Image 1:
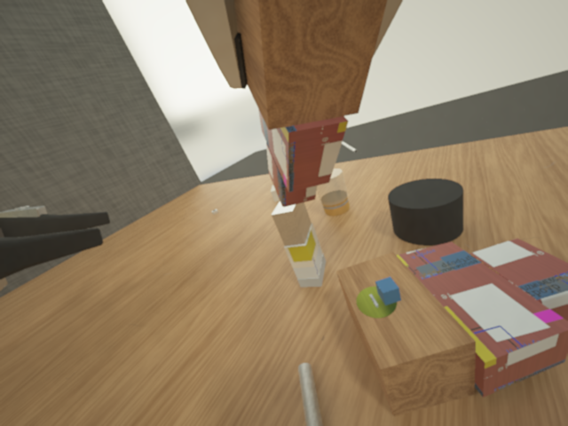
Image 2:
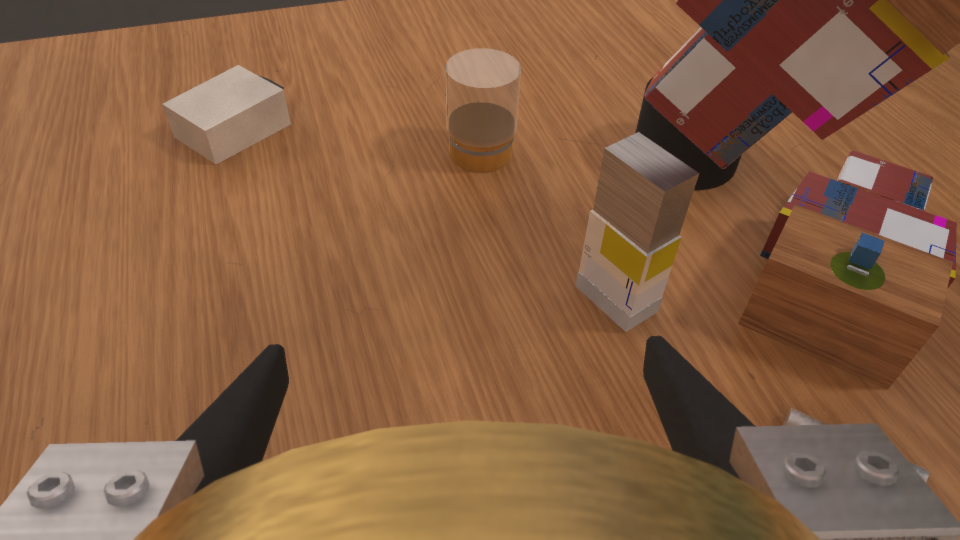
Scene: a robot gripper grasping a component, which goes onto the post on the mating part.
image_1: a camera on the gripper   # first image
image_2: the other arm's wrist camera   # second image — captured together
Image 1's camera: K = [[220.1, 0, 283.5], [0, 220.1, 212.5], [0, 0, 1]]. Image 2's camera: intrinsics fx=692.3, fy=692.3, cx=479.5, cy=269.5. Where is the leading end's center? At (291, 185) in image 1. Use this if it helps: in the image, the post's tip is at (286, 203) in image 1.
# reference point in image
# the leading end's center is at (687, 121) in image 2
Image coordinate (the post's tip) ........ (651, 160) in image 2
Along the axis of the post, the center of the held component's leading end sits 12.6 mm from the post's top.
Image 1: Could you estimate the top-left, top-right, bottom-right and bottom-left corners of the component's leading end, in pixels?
(268, 173), (298, 166), (316, 199), (282, 208)
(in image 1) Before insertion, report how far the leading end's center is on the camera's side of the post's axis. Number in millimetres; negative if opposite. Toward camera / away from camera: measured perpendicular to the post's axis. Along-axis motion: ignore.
+6.1
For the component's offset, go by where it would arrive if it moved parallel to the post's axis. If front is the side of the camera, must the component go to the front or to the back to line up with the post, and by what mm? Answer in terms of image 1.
To the back, 6.1 mm.
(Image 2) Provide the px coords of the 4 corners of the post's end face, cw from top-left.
(604, 147), (638, 131), (699, 173), (664, 191)
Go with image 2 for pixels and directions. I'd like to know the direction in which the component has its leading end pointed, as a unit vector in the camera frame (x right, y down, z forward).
[-0.55, 0.55, 0.63]
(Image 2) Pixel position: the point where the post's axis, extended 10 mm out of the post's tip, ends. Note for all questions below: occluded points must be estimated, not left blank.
(658, 132)
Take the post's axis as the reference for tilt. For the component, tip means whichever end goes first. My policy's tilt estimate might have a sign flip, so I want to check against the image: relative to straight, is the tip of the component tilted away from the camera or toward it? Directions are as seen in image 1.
The tip is tilted away from the camera.
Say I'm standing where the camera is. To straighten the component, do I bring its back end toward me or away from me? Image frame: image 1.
Away
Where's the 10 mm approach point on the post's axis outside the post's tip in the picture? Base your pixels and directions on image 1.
(281, 190)
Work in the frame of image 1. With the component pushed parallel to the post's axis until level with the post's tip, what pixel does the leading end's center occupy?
(297, 203)
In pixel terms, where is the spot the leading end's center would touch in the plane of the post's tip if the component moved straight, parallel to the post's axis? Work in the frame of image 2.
(677, 155)
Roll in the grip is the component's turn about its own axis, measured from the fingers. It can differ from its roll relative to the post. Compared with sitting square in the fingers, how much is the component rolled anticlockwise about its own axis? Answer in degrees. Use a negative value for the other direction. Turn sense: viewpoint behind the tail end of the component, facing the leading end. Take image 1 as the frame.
+18.1
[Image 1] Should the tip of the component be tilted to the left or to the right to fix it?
The tip should be tilted to the right.
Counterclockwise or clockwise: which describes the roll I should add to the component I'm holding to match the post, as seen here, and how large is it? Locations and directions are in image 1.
Clockwise, 29.1°.
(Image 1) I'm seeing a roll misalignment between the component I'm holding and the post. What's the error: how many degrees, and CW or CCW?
29.1° CCW
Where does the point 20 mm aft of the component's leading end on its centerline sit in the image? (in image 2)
(742, 70)
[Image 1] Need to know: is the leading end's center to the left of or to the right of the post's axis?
right
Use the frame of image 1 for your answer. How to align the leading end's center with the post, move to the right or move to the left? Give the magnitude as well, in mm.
6.5 mm left
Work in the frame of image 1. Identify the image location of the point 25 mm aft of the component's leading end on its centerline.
(291, 151)
